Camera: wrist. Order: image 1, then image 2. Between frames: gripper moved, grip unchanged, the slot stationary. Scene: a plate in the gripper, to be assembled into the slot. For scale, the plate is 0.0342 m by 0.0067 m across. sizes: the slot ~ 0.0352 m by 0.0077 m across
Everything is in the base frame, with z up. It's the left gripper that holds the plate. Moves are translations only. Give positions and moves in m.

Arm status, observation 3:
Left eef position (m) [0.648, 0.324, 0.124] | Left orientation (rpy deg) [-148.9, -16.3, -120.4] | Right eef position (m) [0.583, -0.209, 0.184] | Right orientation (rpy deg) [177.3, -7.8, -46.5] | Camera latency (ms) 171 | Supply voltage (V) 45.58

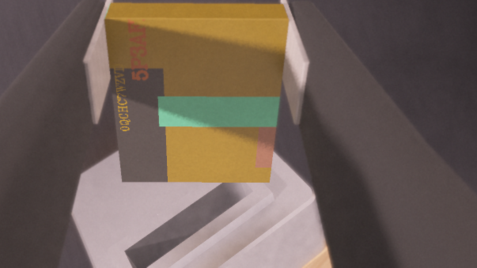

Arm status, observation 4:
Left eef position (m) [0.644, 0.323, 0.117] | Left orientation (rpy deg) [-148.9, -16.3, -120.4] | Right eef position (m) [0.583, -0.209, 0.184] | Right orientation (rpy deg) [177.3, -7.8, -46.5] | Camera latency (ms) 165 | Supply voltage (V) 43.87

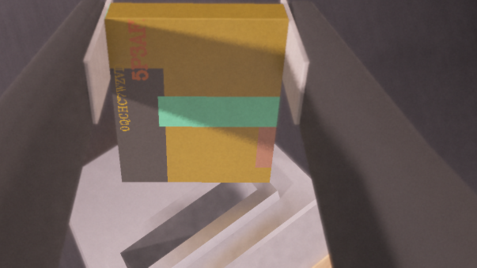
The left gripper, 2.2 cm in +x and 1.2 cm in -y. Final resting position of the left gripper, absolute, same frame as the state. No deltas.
[0.666, 0.311, 0.117]

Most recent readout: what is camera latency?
165 ms

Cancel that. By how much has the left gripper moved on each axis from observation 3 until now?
[-0.004, -0.001, -0.007]
